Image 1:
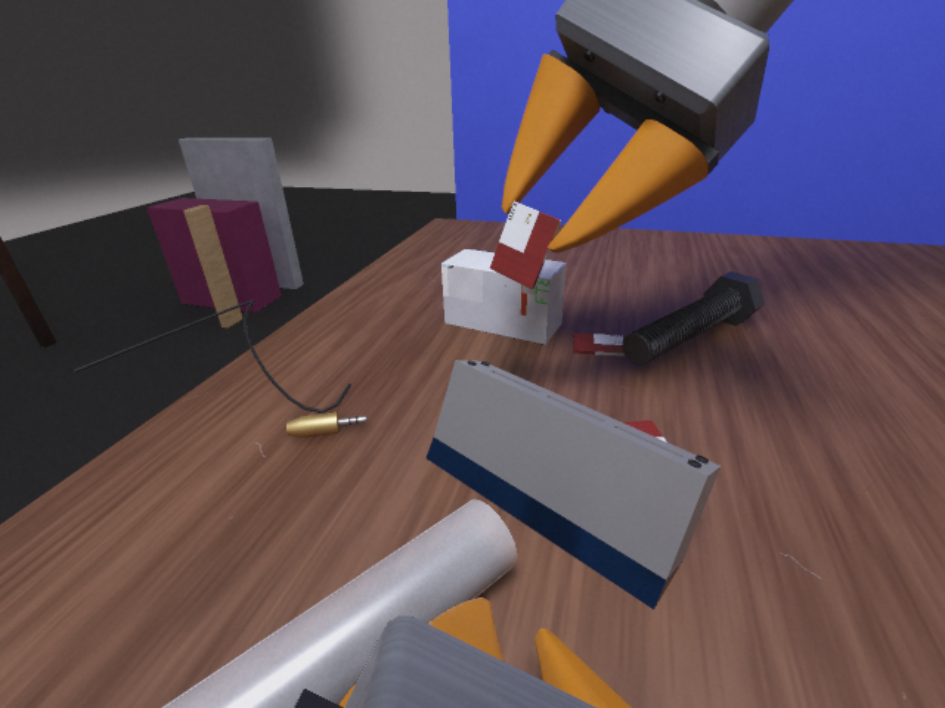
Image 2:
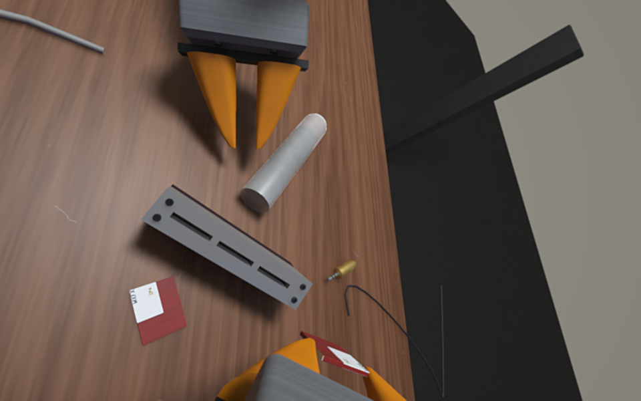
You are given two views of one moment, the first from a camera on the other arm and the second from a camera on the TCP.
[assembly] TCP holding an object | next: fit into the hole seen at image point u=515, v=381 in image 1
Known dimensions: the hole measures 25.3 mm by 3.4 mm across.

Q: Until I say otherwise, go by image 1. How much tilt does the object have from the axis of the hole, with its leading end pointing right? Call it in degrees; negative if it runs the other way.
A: -5
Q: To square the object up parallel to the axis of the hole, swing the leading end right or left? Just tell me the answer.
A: Right
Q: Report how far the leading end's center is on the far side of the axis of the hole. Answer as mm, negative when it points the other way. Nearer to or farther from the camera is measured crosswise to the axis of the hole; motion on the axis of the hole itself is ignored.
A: +20.9
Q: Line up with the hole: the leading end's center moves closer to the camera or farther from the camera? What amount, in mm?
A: Closer, 20.9 mm
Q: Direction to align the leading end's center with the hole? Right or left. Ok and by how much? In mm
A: Right, 15.0 mm
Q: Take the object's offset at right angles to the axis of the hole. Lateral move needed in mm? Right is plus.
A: 15.0 mm
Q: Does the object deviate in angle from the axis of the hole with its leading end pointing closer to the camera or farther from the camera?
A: Farther
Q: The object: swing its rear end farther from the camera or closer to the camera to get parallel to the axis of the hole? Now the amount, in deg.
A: Farther, 11 degrees
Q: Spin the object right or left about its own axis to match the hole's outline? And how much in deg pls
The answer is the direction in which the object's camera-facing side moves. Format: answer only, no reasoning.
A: Left, 8 degrees
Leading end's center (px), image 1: (511, 278)
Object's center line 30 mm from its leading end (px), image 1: (535, 215)
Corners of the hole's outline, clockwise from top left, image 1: (490, 371), (495, 371), (541, 392), (537, 392)
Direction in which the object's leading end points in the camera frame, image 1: [-0.33, 0.87, 0.36]
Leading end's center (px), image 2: (319, 339)
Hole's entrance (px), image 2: (273, 277)
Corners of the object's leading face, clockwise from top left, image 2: (301, 330), (338, 345), (337, 349), (299, 334)
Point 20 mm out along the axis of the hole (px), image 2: (283, 289)
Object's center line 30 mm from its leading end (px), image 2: (344, 364)
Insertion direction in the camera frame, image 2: [-0.41, -0.08, 0.91]
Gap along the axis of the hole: 41.3 mm
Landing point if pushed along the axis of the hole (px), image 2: (293, 306)
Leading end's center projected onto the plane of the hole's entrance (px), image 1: (486, 363)
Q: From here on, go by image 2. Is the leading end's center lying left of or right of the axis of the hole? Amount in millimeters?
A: Right, 13.1 mm
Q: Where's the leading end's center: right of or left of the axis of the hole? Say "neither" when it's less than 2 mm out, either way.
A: Right
